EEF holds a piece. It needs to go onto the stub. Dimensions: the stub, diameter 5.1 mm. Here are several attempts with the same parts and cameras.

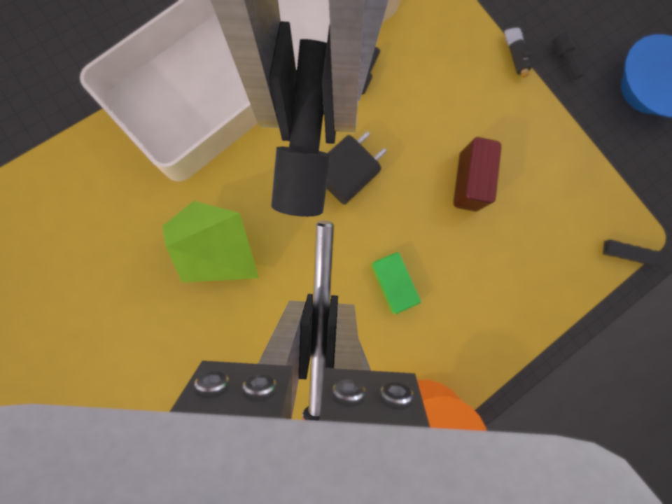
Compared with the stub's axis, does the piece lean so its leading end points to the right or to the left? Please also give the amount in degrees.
5° left
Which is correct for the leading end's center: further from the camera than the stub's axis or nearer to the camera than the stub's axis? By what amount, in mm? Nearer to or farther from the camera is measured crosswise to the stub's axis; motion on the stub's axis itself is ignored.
3 mm nearer
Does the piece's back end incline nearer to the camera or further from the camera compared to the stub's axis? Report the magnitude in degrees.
2° nearer
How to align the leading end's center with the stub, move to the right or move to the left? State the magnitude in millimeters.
8 mm right
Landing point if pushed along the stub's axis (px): (296, 223)
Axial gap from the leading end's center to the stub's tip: 4 mm

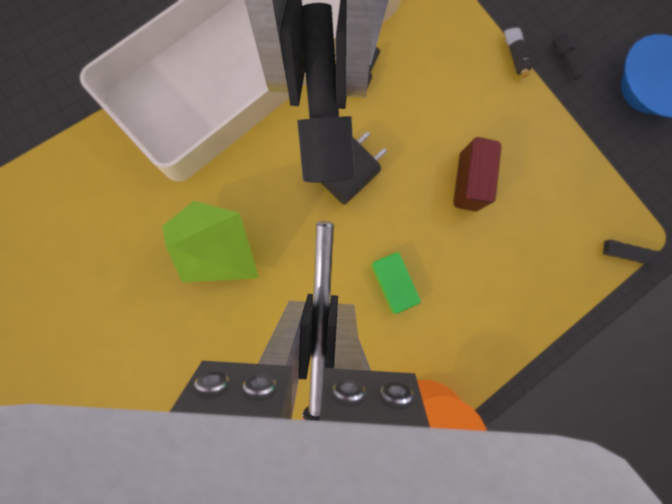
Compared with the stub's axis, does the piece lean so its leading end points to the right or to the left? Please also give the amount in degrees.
7° right
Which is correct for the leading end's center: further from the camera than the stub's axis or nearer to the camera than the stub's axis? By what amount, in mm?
1 mm nearer
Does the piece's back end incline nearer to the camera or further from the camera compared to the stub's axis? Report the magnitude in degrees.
1° further
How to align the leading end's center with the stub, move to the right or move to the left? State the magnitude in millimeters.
0 mm
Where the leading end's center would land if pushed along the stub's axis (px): (326, 223)
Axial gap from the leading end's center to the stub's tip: 12 mm

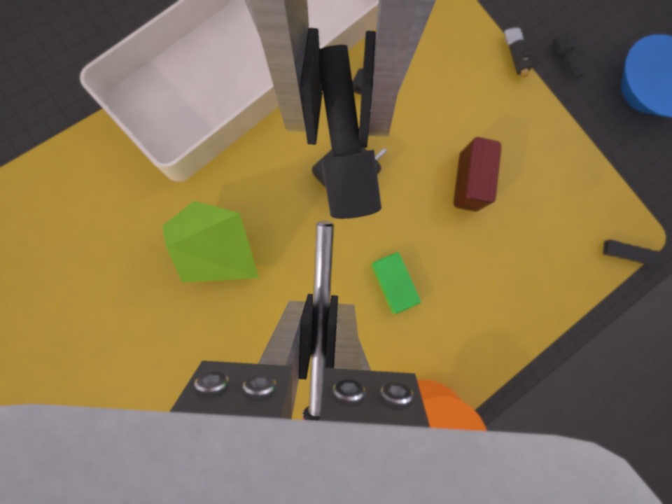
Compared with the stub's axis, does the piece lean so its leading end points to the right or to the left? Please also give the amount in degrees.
12° right
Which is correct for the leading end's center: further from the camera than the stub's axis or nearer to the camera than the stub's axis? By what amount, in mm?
3 mm nearer
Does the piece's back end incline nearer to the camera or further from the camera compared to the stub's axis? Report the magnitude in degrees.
1° further
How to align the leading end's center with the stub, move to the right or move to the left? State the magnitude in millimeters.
8 mm left
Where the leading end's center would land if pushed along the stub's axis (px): (355, 226)
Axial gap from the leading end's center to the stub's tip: 4 mm

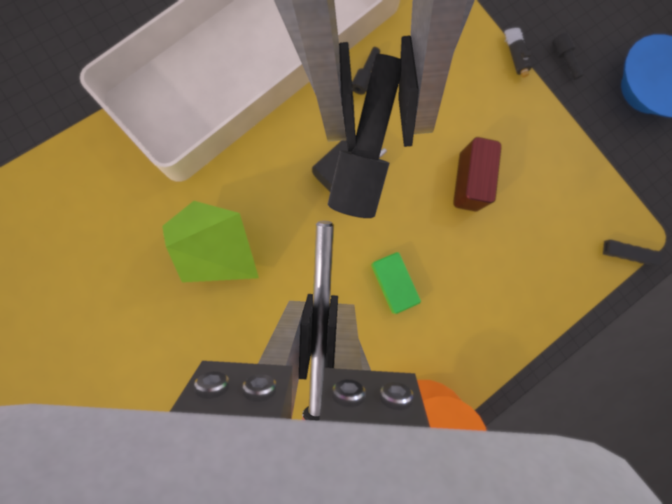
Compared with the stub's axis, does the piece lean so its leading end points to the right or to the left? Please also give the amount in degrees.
10° left
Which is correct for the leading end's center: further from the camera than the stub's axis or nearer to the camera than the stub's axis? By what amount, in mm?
3 mm further
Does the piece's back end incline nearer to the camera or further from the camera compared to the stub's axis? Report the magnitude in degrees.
1° nearer
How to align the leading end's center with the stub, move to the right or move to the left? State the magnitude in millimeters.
7 mm left
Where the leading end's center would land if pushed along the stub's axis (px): (350, 221)
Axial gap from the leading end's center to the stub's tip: 3 mm

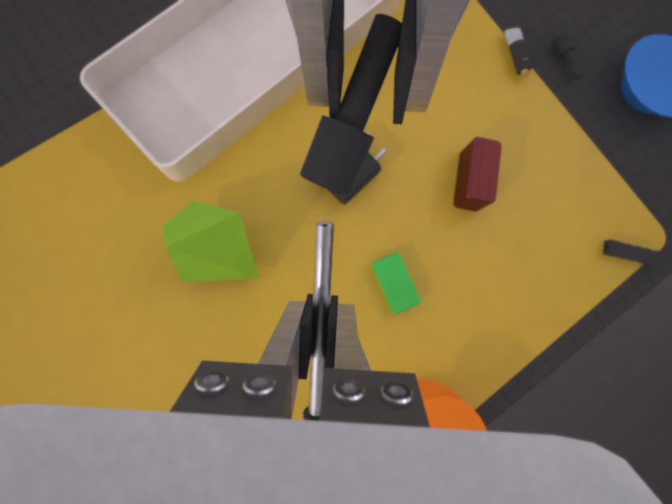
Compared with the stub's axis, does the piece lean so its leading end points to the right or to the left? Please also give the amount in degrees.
19° left
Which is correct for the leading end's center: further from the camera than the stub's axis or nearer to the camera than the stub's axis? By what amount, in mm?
6 mm nearer
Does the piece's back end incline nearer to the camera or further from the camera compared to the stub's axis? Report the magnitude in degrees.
3° further
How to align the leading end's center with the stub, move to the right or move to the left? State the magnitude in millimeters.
1 mm right
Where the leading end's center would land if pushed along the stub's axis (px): (322, 228)
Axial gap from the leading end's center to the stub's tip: 11 mm

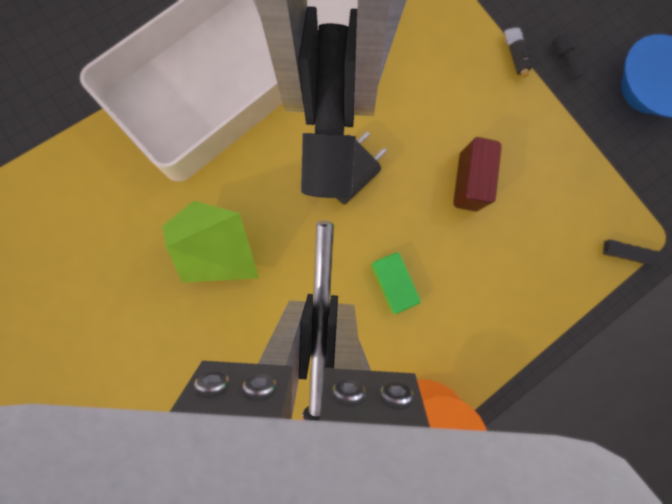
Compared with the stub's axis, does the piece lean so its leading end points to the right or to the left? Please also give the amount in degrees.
0°
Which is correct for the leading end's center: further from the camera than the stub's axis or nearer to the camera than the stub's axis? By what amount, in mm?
0 mm
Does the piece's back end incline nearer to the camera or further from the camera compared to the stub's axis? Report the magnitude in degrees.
0°
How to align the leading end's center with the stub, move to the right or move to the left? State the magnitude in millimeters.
0 mm
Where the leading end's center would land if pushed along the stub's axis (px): (325, 222)
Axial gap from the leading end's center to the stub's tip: 8 mm

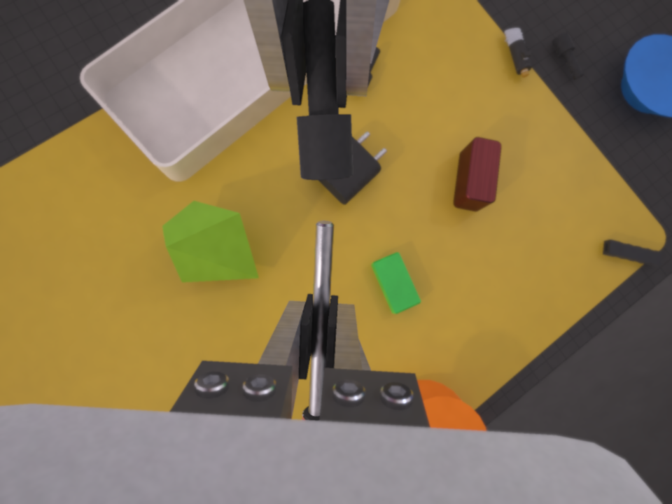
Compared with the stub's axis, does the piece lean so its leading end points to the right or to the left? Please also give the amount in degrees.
6° right
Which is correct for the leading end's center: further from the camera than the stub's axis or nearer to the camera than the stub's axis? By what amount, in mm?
1 mm nearer
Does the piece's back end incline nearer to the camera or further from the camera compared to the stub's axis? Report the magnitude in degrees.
1° further
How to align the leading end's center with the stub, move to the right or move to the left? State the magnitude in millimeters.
0 mm
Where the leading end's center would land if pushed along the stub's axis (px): (324, 223)
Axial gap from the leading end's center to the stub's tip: 13 mm

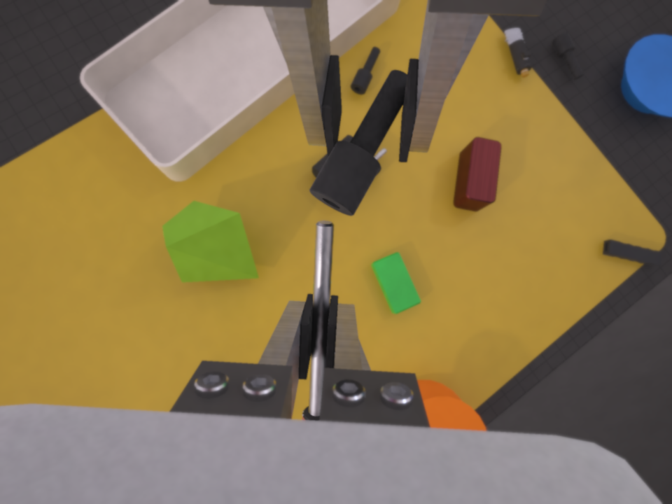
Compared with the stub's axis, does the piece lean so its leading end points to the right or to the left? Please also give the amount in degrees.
27° left
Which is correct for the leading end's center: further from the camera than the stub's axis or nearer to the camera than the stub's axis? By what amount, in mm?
0 mm
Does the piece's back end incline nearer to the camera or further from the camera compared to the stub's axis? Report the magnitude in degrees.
21° further
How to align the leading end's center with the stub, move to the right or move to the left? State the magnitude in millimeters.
1 mm left
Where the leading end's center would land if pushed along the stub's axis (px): (330, 222)
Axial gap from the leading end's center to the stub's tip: 5 mm
